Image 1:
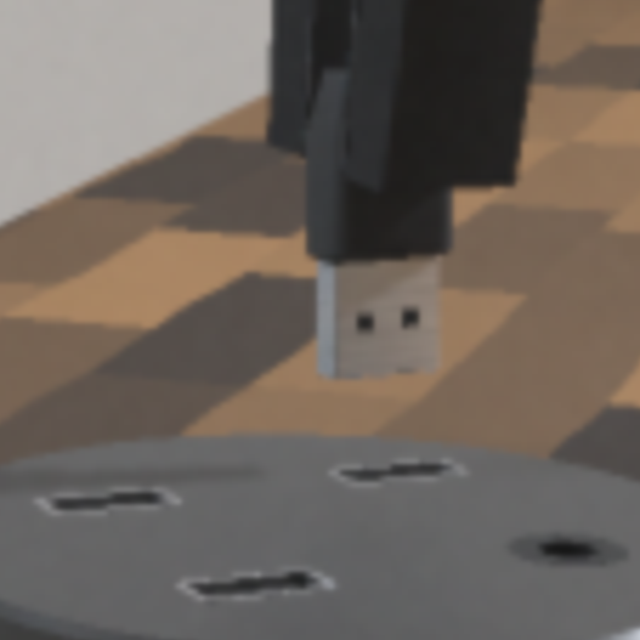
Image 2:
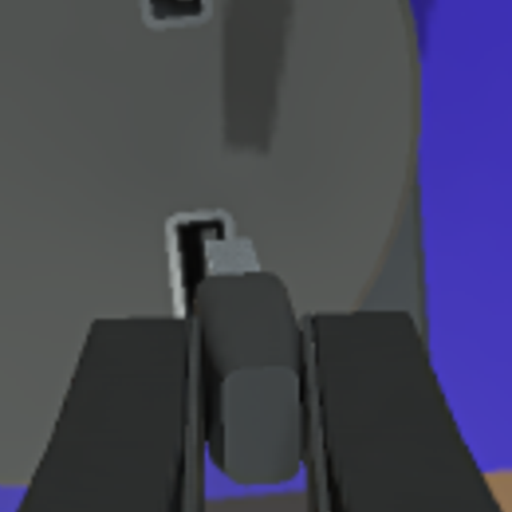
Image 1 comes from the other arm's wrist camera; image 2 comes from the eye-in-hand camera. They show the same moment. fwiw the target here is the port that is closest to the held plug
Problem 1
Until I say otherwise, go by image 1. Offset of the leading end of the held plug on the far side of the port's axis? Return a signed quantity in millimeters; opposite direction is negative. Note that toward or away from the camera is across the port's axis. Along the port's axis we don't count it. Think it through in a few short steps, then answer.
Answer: Image 1: tip at [377, 372], port at [398, 472]
Image 2: tip at [230, 296], port at [205, 277]
Let g be the gap along the axis, d the offset away from image 1's camera, and s the offset to the right in image 1
s ≈ -2.8 mm
In image 1 it looks 10.1 mm out along the axis: 0.97 g + 0.24 d = 10.1
In image 2 it looks 2.3 mm across the axis (right is positive): 0.89 d - 0.46 s = 2.3
Solving: g = 10.1 mm, d = 1.1 mm
Final answer: 1.1
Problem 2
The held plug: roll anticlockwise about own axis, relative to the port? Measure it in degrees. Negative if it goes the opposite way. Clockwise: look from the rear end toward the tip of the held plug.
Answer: -4
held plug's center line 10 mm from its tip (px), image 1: [378, 275]
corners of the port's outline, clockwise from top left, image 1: [334, 471], [438, 461], [462, 472], [358, 483]
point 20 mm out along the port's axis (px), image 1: [411, 280]
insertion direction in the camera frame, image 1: [0.00, 0.92, 0.39]
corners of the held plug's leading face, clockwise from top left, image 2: [205, 239], [251, 237], [254, 351], [209, 354]
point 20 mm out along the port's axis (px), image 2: [208, 358]
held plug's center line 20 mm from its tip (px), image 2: [250, 377]
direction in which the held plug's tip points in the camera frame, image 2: [-0.07, -0.37, 0.93]
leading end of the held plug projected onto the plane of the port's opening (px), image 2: [227, 258]
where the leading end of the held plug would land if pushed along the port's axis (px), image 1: [371, 468]
